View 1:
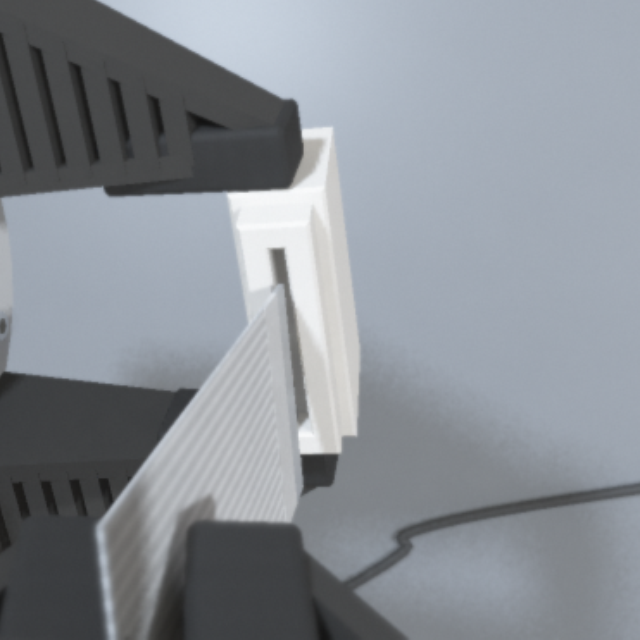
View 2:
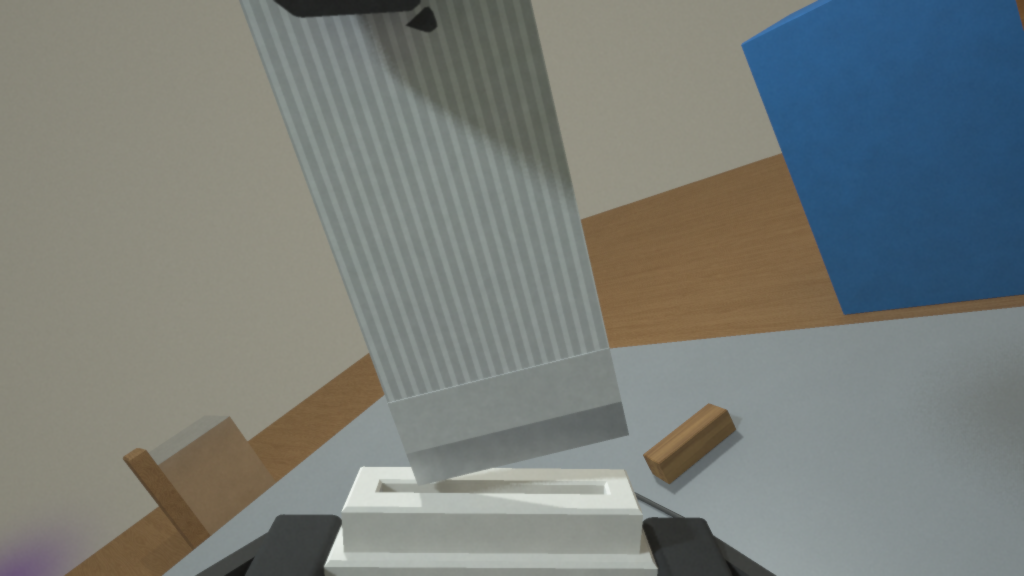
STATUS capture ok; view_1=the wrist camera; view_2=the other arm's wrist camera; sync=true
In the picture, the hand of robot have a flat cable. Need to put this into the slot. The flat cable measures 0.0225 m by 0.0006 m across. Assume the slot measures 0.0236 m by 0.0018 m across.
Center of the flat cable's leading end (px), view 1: (291, 385)
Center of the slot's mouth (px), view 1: (290, 345)
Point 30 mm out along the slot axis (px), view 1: (258, 551)
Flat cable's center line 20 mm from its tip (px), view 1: (252, 463)
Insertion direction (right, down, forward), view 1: [0.20, -0.37, 0.91]
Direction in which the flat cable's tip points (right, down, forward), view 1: [0.29, -0.10, 0.95]
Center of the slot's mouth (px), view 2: (493, 486)
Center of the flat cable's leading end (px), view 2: (522, 459)
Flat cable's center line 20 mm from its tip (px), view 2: (469, 280)
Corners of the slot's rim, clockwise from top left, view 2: (381, 480), (604, 482), (607, 492), (378, 490)
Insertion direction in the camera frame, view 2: [-0.02, 0.97, 0.25]
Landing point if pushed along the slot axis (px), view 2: (521, 486)
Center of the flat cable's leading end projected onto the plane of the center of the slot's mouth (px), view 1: (293, 368)

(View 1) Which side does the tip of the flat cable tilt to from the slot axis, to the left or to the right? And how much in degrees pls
7 degrees right

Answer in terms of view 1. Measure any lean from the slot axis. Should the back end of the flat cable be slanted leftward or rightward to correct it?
It should be slanted rightward.

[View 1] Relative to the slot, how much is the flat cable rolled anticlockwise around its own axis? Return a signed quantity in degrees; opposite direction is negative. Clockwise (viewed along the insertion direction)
0

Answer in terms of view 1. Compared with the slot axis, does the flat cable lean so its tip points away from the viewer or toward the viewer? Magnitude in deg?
15 degrees away

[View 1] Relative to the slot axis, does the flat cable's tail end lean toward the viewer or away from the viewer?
Toward

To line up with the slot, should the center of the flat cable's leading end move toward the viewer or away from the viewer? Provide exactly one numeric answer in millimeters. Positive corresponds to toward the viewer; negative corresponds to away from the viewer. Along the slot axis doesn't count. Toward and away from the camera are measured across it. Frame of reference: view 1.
3

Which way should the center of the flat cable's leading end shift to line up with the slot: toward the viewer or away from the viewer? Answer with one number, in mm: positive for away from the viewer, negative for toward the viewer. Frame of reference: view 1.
-3
